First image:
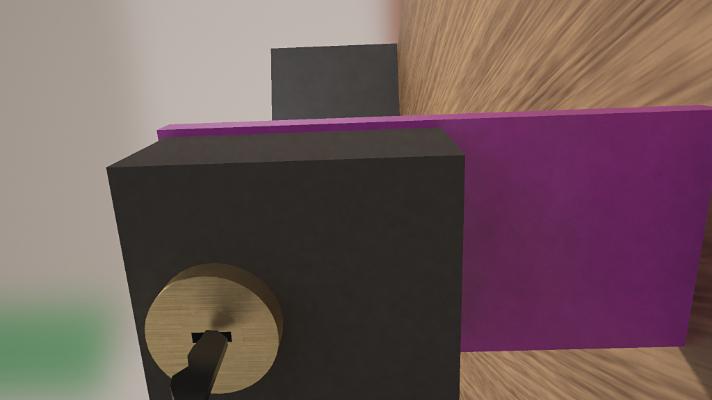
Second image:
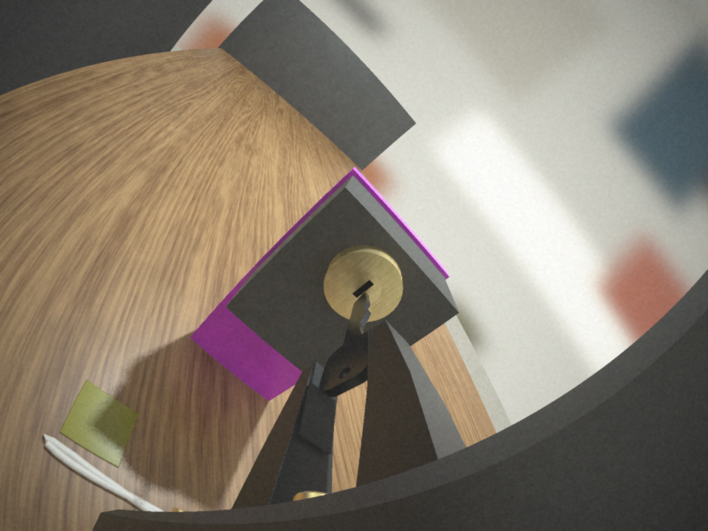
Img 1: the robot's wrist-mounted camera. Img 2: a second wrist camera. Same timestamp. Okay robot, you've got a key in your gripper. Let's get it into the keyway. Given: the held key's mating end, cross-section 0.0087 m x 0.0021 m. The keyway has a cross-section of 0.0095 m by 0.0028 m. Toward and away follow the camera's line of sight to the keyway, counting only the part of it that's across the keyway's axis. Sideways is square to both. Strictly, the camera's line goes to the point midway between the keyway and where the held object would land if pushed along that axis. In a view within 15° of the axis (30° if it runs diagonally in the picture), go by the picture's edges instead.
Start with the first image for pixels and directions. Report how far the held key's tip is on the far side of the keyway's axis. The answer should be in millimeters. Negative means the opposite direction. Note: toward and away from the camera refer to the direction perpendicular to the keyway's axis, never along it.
-2.2

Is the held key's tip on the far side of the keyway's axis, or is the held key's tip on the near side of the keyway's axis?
near side

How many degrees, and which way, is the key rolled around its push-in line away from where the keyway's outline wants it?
3° clockwise.

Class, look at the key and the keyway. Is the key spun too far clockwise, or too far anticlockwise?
clockwise

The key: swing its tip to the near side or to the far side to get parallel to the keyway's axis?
far side

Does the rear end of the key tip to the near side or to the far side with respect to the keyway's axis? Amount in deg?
far side, 3°

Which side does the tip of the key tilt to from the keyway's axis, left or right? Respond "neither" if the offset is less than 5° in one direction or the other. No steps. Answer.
neither

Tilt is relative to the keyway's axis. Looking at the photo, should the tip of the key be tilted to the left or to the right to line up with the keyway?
To the right.
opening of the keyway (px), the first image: (211,337)
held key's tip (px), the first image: (211,333)
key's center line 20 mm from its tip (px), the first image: (185,394)
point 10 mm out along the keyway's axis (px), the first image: (199,362)
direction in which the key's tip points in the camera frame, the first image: [0.00, -0.36, 0.93]
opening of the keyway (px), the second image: (363,289)
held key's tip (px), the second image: (364,295)
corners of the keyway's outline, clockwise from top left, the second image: (352,293), (369,279), (374,284), (356,298)
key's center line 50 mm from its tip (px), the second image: (346,383)
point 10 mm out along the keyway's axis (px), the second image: (361,301)
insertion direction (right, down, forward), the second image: [0.07, -0.41, 0.91]
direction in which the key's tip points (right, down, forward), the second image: [0.12, -0.37, 0.92]
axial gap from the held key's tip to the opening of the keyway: 1.9 mm
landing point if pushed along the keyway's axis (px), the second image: (365,293)
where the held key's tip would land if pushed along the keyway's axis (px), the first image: (214,329)

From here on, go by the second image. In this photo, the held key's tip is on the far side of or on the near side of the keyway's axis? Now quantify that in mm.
far side, 2.0 mm

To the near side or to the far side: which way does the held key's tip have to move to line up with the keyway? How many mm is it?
near side, 2.0 mm

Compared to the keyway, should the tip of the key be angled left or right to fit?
Left.

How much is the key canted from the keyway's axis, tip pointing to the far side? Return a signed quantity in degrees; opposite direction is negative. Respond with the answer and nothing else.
+2
